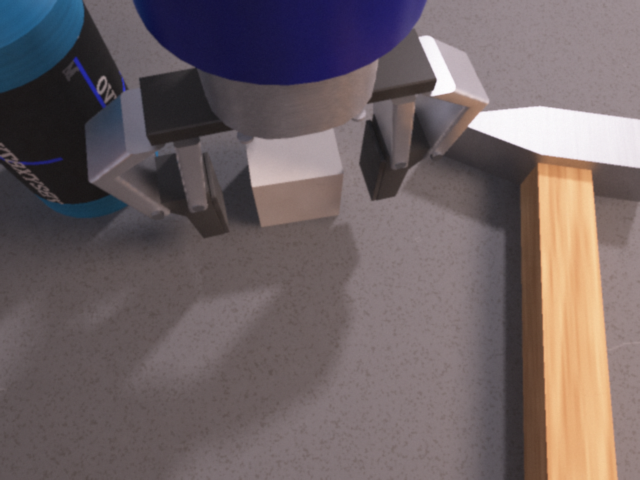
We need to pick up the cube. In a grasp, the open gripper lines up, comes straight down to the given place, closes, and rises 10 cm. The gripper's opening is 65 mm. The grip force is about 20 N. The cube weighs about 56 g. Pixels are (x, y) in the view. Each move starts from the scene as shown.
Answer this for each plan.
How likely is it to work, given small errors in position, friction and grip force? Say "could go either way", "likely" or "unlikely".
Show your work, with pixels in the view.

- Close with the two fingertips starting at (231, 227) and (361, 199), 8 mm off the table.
Way in: clear.
The fingers overlap it by 32 mm from their tips.
Width at the pads: 39 mm
Once gripped, the pads press on it head-on.
Weight: about 56 g
Center of mass: (292, 166), 17 mm horizontally from the middle of where it's gripped
The pads can hold that.
Answer: likely

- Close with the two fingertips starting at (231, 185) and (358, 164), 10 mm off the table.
Way in: clear.
The fingers overlap it by 30 mm from their tips.
Width at the pads: 39 mm
Once gripped, the pads press on it head-on.
Weight: about 56 g
Center of mass: (292, 166), 1 mm horizontally from the middle of where it's gripped
The pads can hold that.
Answer: likely

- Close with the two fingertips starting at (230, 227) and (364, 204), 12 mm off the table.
Way in: clear.
The fingers overlap it by 28 mm from their tips.
Width at the pads: 39 mm
Once gripped, the pads press on it head-on.
Weight: about 56 g
Center of mass: (292, 166), 18 mm horizontally from the middle of where it's gripped
The pads can hold that.
Answer: likely

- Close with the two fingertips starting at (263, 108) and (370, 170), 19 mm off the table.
Way in: clear.
The fingers overlap it by 21 mm from their tips.
They meet a corner or a slope.
That's too steep for friction to hold.
Answer: unlikely

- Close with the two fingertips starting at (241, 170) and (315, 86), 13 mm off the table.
Way in: a finger hits the cube at (248, 152).
Answer: unlikely

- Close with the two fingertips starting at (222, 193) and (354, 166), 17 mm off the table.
Way in: clear.
The fingers overlap it by 22 mm from their tips.
Width at the pads: 40 mm
Once gripped, the pads press on it head-on.
Weight: about 56 g
Center of mass: (292, 166), 5 mm horizontally from the middle of where it's gripped
The pads can hold that.
Answer: likely

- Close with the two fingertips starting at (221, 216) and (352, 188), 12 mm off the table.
Way in: clear.
The fingers overlap it by 28 mm from their tips.
Width at the pads: 40 mm
Once gripped, the pads press on it head-on.
Weight: about 56 g
Center of mass: (292, 166), 15 mm horizontally from the middle of where it's gripped
The pads can hold that.
Answer: likely
